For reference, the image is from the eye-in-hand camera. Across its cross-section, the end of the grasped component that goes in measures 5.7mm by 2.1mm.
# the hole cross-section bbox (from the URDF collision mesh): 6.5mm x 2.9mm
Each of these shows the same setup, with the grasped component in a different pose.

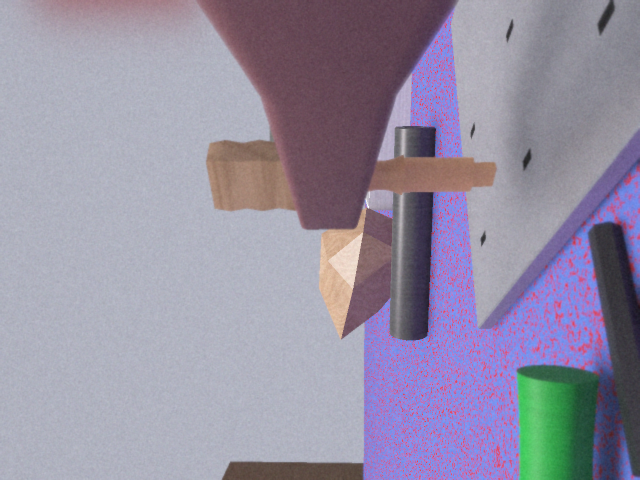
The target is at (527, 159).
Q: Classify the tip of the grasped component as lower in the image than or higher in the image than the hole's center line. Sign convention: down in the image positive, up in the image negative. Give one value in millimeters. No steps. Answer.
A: +3.4
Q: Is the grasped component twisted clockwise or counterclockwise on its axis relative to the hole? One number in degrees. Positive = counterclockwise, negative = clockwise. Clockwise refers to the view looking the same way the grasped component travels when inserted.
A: +19
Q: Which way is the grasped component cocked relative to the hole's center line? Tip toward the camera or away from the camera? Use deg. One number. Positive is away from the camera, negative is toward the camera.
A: 0
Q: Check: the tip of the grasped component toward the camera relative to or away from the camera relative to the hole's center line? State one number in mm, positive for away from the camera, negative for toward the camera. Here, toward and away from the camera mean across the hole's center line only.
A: -2.6
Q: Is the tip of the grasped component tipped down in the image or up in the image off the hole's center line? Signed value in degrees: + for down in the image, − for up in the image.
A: -1

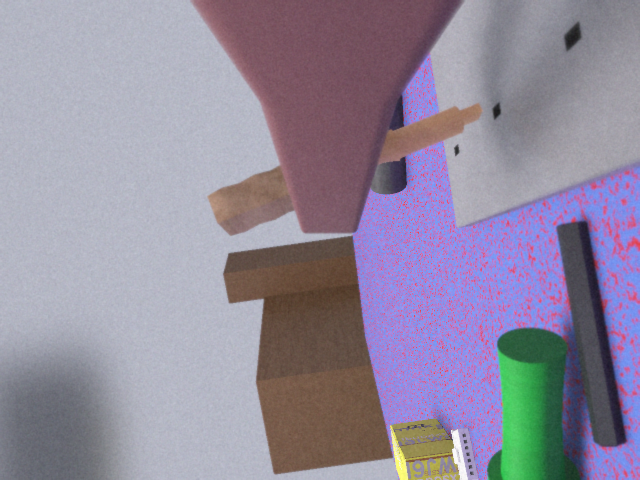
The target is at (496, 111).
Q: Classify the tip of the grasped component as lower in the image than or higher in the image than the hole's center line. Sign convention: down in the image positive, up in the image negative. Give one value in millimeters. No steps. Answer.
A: -0.5
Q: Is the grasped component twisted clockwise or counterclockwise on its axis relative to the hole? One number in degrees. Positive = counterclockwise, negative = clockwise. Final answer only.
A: +8
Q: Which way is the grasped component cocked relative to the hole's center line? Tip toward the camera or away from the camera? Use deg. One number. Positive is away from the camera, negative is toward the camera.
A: +3
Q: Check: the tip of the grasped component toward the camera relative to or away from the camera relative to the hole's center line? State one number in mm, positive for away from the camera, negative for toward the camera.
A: -1.5
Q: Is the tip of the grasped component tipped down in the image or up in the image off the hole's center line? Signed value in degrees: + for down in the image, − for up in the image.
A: -14

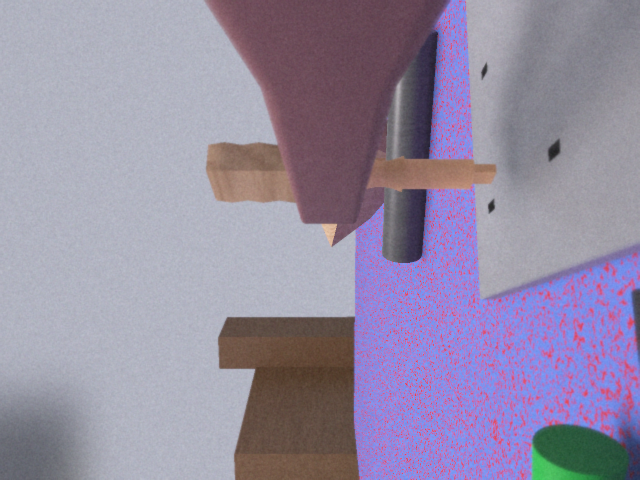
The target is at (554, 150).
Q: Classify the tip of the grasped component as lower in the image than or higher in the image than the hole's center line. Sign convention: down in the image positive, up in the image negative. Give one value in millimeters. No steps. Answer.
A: +4.9
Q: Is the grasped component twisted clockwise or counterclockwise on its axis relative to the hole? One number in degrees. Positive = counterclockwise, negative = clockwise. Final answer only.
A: +13
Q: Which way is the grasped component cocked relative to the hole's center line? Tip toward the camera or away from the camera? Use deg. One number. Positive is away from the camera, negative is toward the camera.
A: 0
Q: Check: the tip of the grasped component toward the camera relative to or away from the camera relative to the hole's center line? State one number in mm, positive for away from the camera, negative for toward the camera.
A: +24.4
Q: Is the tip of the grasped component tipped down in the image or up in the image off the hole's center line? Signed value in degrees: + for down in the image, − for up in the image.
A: 0

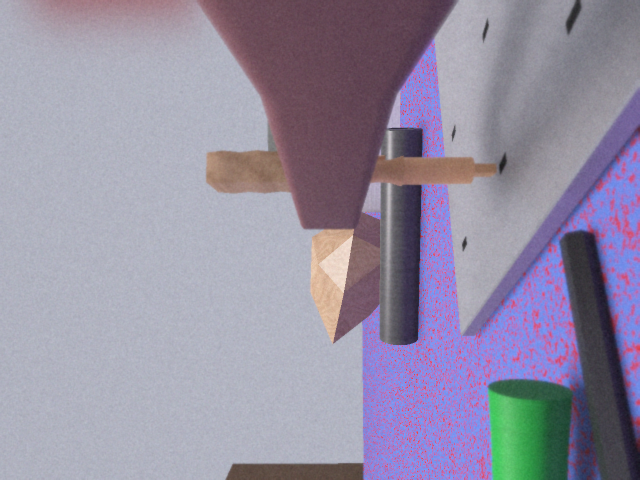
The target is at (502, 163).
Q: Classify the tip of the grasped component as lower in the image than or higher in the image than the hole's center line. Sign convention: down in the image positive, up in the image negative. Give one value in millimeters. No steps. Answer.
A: +1.5
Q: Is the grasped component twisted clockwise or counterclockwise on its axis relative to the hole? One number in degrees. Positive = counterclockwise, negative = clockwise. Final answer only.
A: -19
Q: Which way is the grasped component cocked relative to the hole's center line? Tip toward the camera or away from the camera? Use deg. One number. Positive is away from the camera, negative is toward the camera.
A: 0
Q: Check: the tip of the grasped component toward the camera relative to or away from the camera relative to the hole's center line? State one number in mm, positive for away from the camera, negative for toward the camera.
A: +2.7
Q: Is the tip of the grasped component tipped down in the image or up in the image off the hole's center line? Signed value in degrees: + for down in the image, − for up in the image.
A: 0

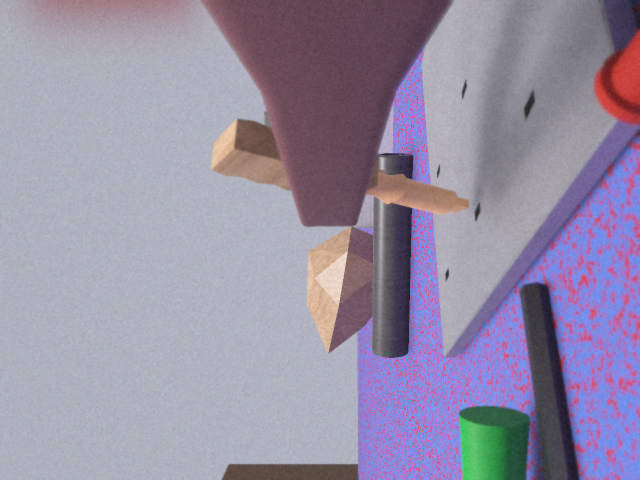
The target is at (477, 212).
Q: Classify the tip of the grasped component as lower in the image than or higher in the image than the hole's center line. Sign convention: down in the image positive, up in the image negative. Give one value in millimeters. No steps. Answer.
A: -1.4
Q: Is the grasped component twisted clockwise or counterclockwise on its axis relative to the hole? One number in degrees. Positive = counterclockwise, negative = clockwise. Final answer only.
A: -9
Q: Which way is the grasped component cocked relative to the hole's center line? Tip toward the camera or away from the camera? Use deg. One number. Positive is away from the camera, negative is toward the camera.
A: +27
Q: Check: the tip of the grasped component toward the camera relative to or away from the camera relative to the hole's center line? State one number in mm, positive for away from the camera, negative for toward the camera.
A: +1.1
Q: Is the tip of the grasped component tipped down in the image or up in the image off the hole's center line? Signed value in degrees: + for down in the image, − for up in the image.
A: +12

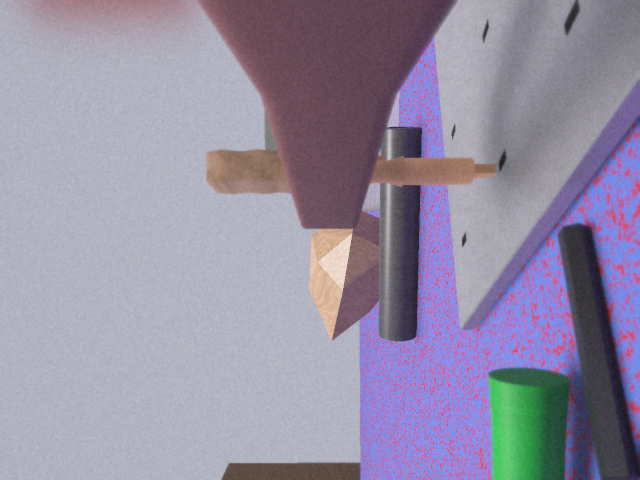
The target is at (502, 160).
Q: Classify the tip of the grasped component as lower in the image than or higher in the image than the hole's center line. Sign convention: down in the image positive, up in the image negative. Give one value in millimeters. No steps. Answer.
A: +2.4
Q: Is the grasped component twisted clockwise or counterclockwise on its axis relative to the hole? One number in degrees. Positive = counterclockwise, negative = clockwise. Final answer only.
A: -17
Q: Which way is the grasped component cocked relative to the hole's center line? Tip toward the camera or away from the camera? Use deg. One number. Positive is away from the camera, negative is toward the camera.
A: 0
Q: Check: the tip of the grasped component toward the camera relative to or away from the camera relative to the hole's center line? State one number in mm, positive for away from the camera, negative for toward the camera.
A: -1.3
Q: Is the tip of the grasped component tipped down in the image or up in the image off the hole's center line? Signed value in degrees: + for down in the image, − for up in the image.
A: 0

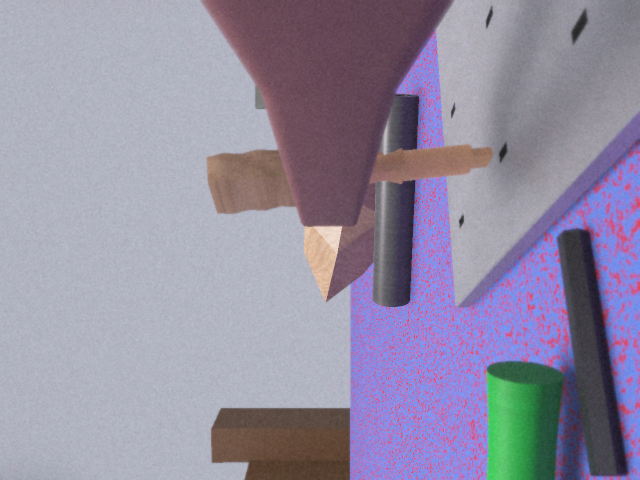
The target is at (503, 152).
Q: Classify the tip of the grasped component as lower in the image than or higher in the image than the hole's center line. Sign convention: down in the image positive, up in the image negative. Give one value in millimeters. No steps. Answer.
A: +1.0
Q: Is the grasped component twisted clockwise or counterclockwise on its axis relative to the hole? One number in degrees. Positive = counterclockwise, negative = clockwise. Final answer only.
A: +6
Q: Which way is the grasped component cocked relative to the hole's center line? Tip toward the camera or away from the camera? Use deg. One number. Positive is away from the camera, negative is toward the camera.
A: +4
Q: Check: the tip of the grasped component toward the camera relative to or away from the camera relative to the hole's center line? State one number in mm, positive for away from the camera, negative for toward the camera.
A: -0.7
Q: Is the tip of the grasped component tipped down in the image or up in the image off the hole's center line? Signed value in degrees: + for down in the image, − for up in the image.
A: -6
